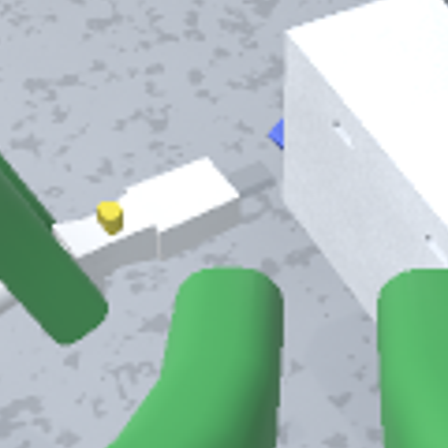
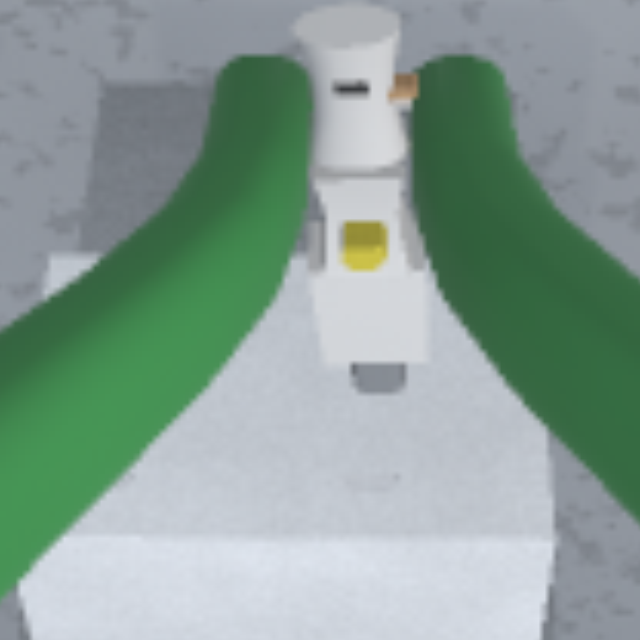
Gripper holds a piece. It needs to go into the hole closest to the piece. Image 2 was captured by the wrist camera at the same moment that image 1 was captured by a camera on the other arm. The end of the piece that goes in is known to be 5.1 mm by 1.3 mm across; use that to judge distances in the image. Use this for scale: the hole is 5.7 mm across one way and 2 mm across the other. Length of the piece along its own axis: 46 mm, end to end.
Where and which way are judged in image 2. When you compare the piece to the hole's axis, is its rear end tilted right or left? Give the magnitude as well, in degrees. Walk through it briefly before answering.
Tip at (380, 387)
30 mm back along its center line: (360, 167)
If it were straight, that would be at (384, 175)
The difference has a component of 24.4 px left
At about 12.11 px/mm, that's 24.4 / 12.11 = 2.0 mm
Its rear end leans asin(2.0 / 30) = 4° that way, so its tip points right
So: Left, 4 degrees
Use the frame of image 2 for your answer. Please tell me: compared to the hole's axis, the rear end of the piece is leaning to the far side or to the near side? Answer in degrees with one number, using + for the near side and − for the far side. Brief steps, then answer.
Tip at (380, 387)
30 mm back along its center line: (360, 167)
If it were straight, that would be at (384, 175)
The difference has a component of 7.9 px to the far side
At about 9.01 px/mm, that's 7.9 / 9.01 = 0.9 mm
Its rear end leans asin(0.9 / 30) = 2° that way, so its tip points to the near side
So: -2
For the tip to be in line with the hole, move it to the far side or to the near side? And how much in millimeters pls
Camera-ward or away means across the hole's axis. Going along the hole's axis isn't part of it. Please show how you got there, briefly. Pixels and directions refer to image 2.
Image 2: tip at (380, 387), hole at (370, 482)
Image 1: tip at (267, 171), hole at (342, 134)
Let g be the gap along the axis, d the offset away from image 2's camera, and s the offset to the right in image 2
s ≈ 0.8 mm
In image 2 it looks 8.8 mm out along the axis: 0.53 g + 0.85 d = 8.8
In image 1 it looks 12.0 mm out along the axis: 0.92 g + 0.28 d + 0.26 s = 12.0
Solving: g = 11.9 mm, d = 2.9 mm
So: Near side, 2.9 mm
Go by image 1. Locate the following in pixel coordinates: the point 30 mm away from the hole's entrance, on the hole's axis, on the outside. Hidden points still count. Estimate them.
(154, 200)
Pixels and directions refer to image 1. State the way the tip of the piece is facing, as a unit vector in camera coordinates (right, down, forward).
[0.84, -0.40, 0.36]
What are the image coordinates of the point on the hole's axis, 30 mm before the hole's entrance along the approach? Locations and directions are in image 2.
(372, 292)
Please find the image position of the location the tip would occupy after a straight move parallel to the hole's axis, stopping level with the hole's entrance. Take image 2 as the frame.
(378, 457)
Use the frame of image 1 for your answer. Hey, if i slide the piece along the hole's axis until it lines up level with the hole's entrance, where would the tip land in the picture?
(339, 145)
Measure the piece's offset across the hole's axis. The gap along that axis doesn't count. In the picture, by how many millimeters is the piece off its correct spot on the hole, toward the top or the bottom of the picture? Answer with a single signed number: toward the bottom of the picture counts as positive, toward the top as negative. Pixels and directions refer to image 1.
+1.4 mm
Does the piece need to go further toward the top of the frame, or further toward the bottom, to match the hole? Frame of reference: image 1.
Further toward the top
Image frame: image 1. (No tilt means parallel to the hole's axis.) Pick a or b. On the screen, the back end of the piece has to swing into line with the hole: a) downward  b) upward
b
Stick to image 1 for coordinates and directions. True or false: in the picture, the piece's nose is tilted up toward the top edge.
True
